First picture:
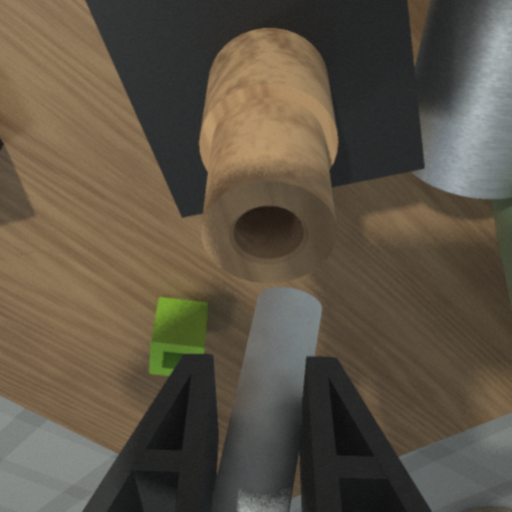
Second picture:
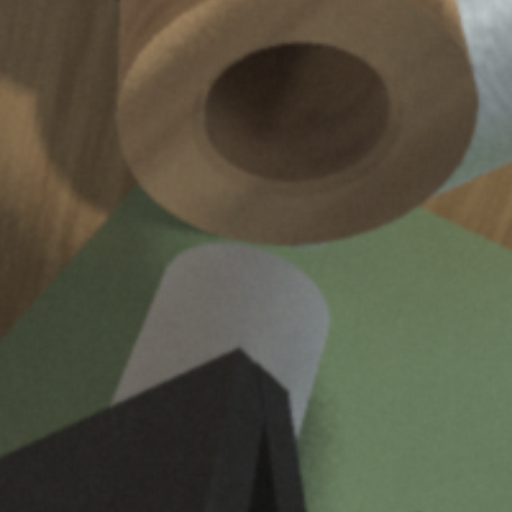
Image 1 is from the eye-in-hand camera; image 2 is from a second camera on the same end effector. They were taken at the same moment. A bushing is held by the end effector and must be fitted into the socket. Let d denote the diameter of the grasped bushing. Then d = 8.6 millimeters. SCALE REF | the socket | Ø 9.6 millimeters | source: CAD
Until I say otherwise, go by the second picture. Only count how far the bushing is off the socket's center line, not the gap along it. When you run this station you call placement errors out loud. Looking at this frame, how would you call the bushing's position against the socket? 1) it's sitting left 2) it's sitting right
1
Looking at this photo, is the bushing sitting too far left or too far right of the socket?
It's sitting too far left.
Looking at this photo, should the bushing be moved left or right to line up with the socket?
It should be moved right.
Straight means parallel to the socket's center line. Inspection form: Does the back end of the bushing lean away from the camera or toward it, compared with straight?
The back end leans 3° toward the camera.
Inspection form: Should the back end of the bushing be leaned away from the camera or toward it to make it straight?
The back end should be leaned 3° away from the camera.
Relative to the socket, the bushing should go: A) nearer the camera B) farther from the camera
A
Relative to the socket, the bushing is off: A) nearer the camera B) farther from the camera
B
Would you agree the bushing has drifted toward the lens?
No
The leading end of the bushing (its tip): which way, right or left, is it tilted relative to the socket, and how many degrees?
Right, 17°
